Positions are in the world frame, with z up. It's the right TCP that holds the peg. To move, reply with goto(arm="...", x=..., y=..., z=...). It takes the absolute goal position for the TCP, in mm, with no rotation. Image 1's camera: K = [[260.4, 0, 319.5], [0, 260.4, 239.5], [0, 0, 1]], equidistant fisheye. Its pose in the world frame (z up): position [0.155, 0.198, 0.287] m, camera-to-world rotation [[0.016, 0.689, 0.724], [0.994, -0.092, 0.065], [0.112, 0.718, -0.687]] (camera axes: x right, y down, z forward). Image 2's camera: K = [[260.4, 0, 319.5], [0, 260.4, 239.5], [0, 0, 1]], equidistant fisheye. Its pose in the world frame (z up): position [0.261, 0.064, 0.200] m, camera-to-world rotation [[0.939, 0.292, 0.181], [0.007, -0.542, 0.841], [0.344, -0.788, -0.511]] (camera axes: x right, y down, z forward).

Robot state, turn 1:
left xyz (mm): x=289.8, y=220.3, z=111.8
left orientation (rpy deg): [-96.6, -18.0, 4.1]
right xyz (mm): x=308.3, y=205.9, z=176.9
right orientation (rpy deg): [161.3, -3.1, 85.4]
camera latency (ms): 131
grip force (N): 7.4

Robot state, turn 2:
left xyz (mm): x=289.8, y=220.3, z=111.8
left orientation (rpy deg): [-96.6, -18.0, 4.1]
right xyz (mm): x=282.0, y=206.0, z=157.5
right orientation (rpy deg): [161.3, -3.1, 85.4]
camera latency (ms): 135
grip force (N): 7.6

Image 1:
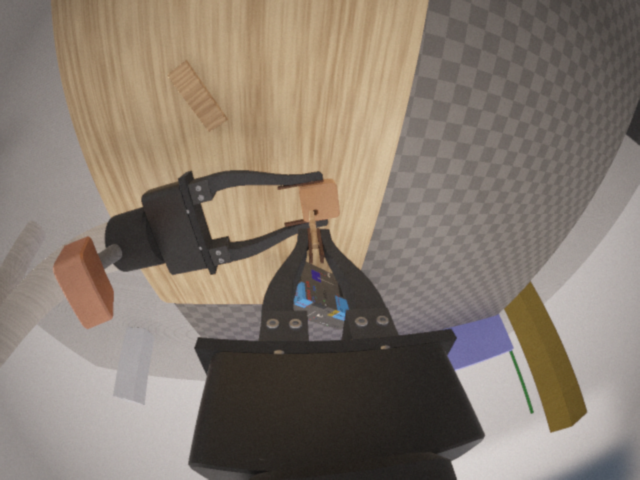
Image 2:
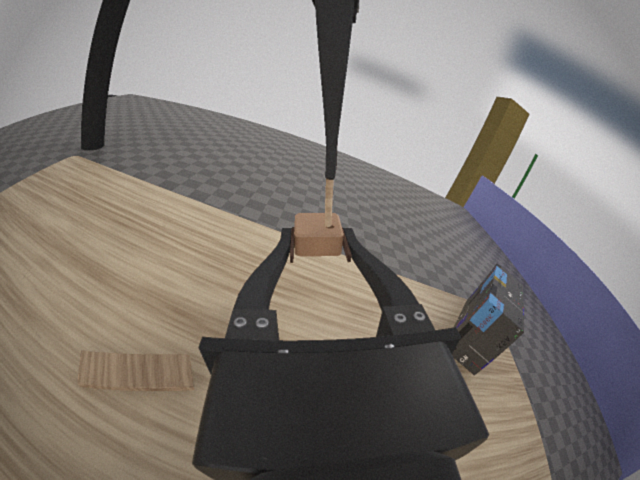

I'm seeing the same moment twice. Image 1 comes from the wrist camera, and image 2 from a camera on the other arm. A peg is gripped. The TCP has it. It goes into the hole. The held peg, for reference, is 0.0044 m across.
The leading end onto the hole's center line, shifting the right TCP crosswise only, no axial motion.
goto(arm="right", x=283.6, y=209.7, z=158.0)
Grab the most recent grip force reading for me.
7.6 N
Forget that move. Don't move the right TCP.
goto(arm="right", x=282.0, y=206.0, z=157.5)
